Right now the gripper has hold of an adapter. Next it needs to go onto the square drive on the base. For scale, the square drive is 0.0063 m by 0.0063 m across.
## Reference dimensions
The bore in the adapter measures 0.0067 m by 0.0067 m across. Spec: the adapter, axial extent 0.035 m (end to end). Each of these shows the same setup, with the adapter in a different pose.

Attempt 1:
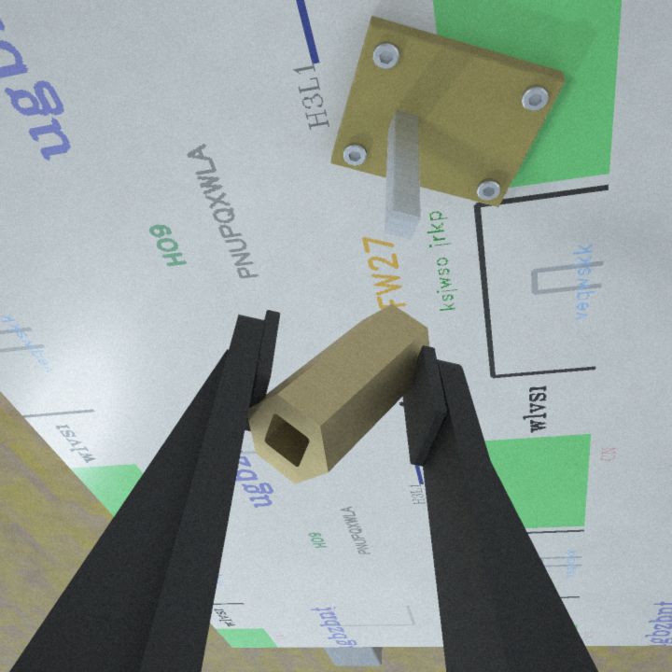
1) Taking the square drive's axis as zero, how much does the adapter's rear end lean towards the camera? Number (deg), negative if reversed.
19

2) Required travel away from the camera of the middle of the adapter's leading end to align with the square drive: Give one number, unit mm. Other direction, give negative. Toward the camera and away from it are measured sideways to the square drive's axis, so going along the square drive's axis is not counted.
-1.7
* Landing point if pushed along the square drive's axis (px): (398, 231)

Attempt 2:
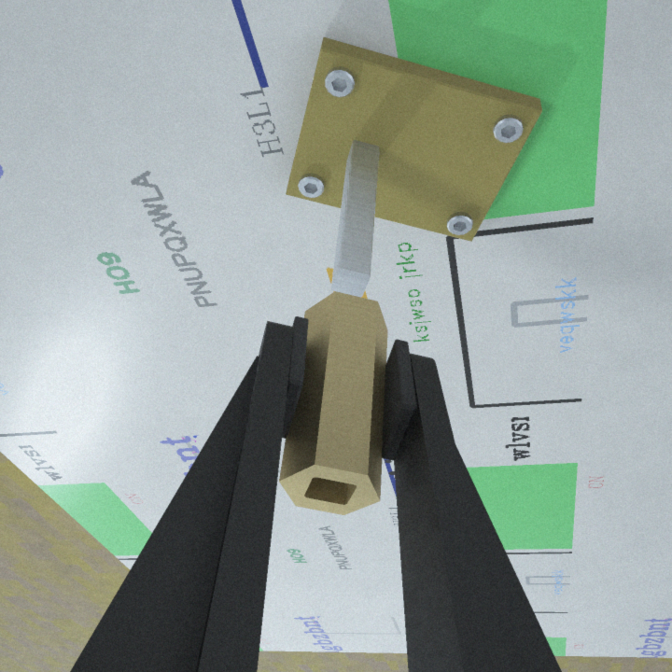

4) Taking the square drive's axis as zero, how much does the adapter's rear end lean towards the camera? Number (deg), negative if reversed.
0

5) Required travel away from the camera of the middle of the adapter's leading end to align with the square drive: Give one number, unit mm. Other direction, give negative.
0.0
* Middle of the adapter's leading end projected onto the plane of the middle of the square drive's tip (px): (350, 282)

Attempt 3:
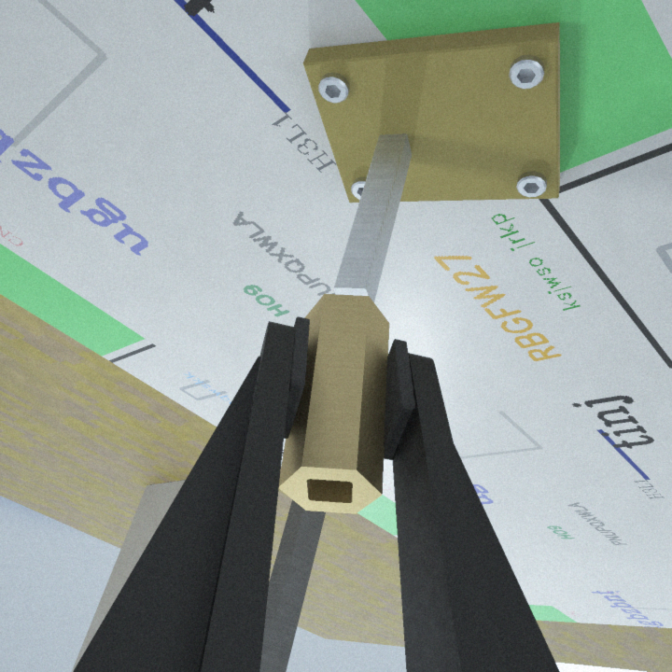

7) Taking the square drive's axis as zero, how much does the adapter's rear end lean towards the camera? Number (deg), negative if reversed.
9

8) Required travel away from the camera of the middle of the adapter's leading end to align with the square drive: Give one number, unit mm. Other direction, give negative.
0.0
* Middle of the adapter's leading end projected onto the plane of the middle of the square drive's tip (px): (352, 298)

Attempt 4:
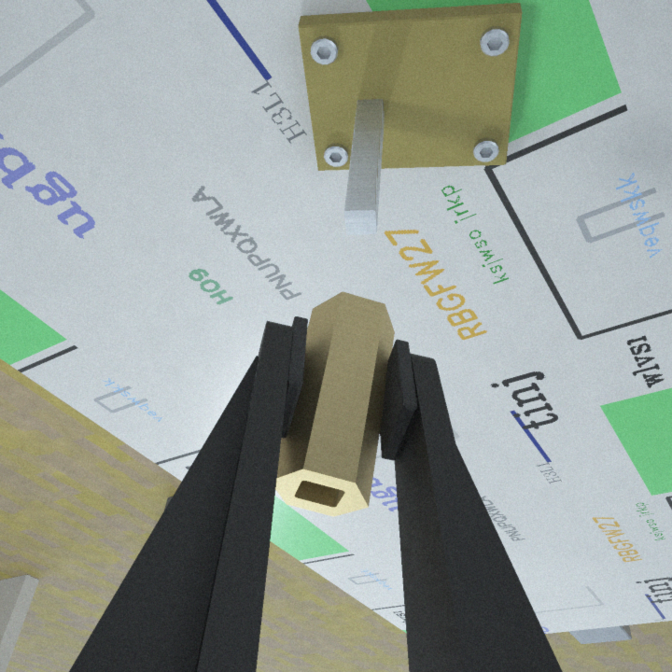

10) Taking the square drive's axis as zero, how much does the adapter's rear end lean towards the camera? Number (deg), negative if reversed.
-3

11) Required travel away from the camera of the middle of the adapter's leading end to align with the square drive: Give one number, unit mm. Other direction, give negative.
-1.3
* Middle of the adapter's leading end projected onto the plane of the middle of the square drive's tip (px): (362, 227)

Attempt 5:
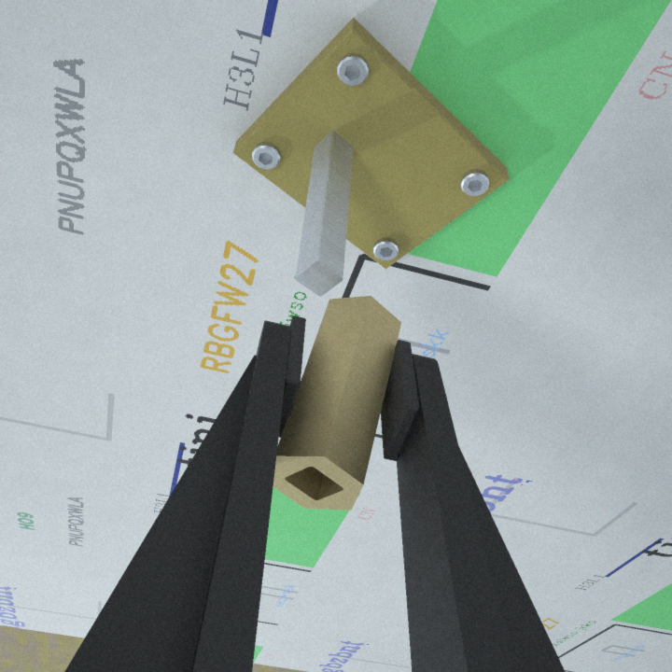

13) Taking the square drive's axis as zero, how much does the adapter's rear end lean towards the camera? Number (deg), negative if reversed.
2

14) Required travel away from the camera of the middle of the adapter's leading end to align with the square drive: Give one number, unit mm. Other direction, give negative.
-6.9
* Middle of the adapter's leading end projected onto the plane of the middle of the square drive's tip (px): (361, 309)

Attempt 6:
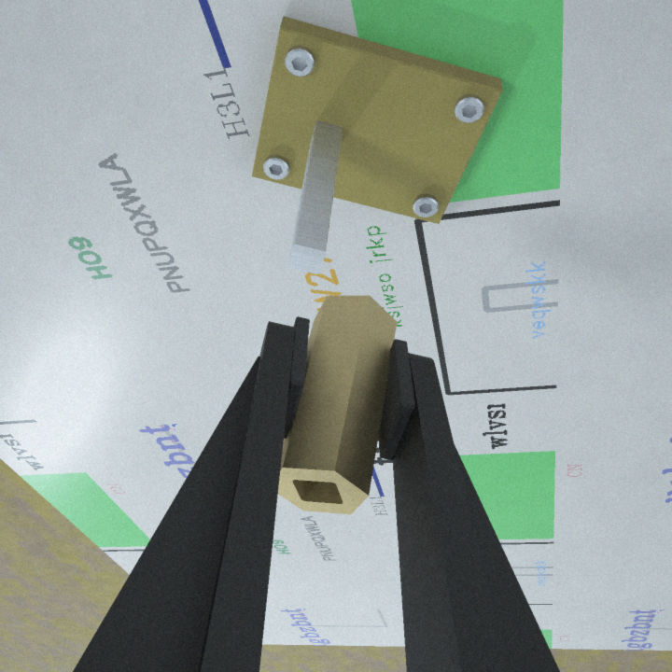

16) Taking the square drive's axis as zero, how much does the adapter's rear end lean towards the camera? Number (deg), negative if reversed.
-2

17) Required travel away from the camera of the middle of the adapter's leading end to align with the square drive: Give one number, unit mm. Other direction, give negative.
-1.8
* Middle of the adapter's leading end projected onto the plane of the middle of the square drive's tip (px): (359, 272)
